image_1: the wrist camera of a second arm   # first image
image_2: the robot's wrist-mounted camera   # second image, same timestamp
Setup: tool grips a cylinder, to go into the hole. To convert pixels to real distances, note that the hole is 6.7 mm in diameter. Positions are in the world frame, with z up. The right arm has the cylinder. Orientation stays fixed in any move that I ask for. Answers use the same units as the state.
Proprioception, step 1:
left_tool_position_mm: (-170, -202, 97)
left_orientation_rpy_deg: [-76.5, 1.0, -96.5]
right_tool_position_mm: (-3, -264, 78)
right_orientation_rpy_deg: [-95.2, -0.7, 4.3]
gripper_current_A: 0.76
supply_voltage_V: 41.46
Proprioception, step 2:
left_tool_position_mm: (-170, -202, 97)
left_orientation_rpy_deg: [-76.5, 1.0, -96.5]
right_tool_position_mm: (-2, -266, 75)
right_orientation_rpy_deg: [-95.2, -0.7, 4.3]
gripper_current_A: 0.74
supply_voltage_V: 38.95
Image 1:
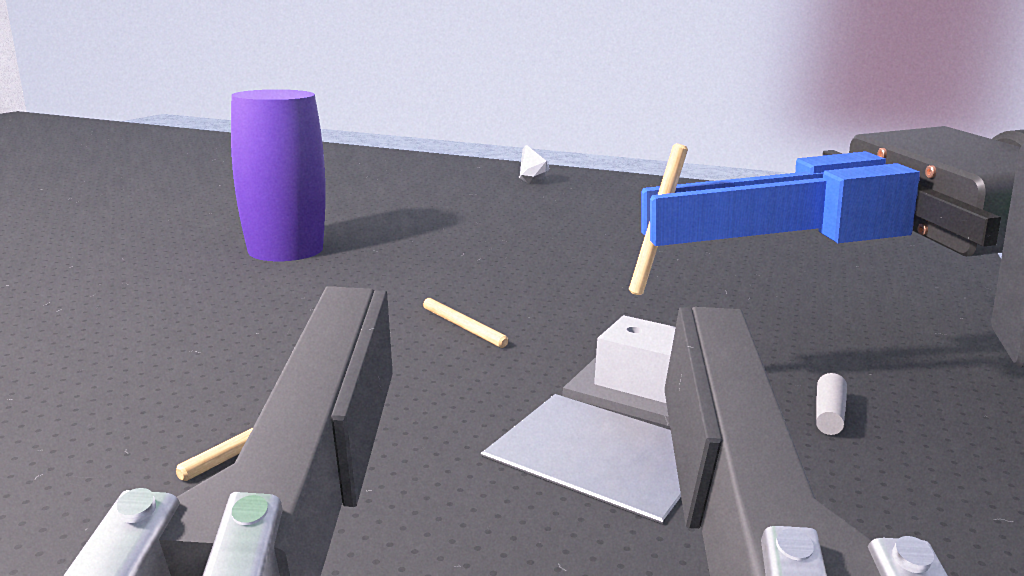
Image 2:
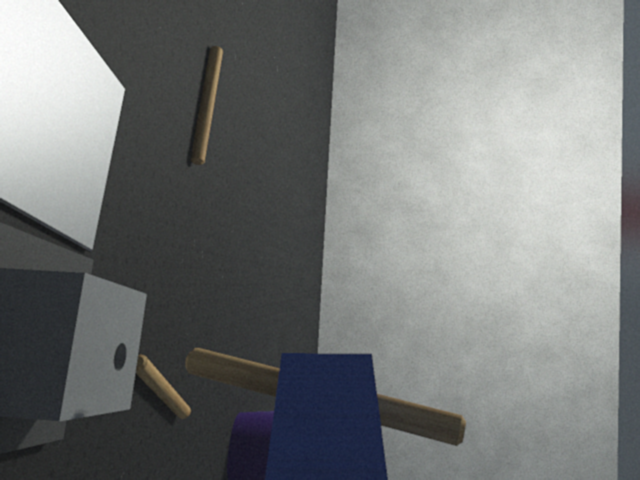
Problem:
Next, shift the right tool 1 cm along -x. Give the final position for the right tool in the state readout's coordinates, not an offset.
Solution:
(-12, -266, 75)
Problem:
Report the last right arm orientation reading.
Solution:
[-95.2, -0.7, 4.3]
